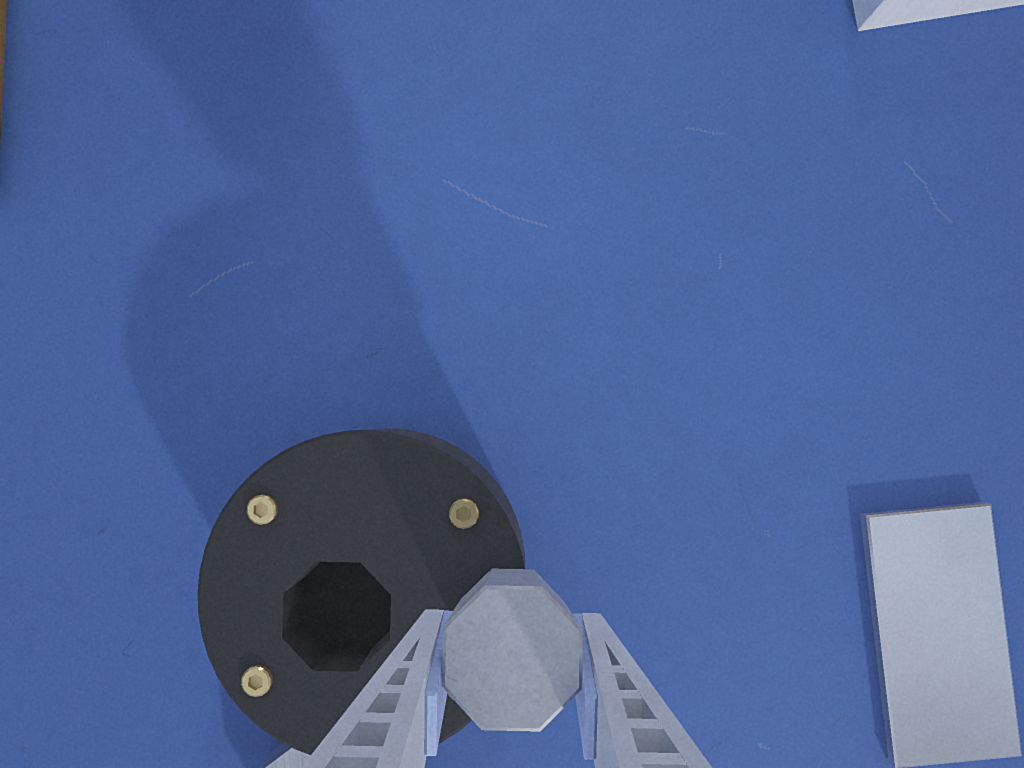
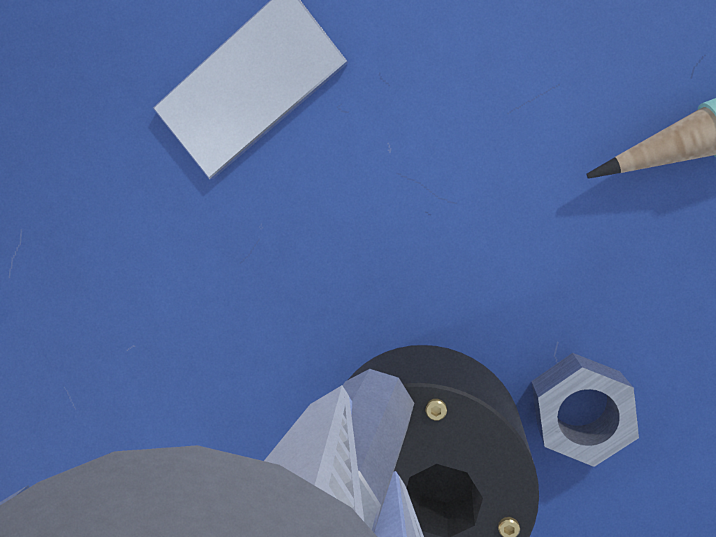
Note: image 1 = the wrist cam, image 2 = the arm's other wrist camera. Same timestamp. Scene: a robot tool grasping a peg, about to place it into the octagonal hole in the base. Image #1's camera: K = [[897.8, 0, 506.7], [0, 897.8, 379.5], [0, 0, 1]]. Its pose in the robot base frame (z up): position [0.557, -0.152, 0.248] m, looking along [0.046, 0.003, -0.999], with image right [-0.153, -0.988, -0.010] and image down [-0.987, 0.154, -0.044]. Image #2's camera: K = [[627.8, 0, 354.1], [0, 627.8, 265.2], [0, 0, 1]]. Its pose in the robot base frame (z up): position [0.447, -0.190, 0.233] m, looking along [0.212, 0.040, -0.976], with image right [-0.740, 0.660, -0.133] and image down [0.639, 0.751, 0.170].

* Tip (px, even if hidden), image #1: [511, 620]
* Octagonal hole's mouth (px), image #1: [336, 616]
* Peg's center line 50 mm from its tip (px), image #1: [512, 653]
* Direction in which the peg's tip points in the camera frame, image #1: [0.00, 0.16, 0.99]
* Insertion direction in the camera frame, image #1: [0.01, 0.04, 1.00]
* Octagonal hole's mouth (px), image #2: [442, 501]
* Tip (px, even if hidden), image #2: [376, 404]
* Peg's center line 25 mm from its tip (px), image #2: [358, 443]
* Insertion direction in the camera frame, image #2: [0.13, -0.17, 0.98]
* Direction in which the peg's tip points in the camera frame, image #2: [0.23, -0.22, 0.95]
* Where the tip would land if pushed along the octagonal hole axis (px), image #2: [377, 400]
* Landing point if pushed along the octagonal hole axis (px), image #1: [512, 617]

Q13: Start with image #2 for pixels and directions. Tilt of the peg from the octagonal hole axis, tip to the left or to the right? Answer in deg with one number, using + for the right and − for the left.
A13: +5

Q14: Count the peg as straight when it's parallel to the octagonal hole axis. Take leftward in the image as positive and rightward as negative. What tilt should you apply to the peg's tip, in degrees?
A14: 5°

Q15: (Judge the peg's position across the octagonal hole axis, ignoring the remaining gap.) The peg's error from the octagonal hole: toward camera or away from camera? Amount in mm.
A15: Toward camera, 32 mm.

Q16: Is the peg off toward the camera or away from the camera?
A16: toward the camera

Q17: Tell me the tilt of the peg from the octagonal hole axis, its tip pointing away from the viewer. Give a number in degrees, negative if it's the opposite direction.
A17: -4
